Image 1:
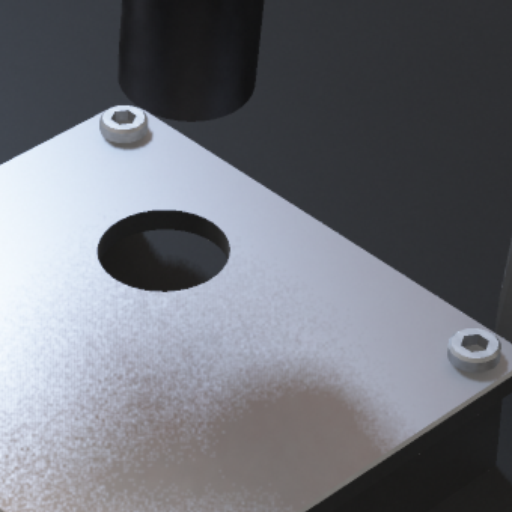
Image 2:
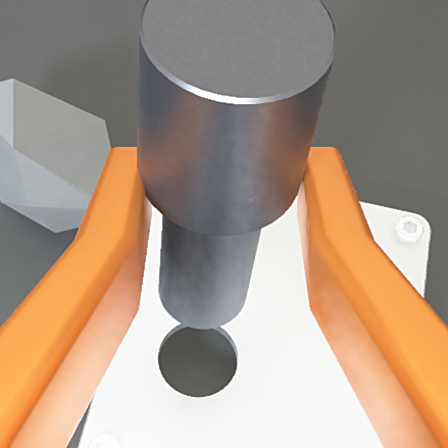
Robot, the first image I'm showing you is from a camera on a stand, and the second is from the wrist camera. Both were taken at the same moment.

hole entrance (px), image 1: (163, 249)
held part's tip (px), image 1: (186, 77)
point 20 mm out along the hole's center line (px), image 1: (161, 123)
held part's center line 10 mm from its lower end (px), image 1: (191, 11)
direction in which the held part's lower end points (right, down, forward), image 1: [-0.07, 0.71, 0.70]
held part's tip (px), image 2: (202, 288)
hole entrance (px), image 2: (198, 357)
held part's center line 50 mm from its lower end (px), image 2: (226, 118)
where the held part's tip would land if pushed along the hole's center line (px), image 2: (196, 341)
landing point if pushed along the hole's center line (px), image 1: (188, 258)
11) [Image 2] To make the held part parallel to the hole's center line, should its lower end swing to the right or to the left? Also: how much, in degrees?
right, 1°
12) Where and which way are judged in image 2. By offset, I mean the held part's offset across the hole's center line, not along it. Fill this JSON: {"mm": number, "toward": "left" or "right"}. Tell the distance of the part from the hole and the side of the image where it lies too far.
{"mm": 1, "toward": "left"}
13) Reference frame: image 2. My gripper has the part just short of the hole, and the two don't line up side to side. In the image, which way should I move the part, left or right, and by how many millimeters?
Right, 1 mm
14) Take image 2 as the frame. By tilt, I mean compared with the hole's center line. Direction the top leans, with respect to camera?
Away from the camera.
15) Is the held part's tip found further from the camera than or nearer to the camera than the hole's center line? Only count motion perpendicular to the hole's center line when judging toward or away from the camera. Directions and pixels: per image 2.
further
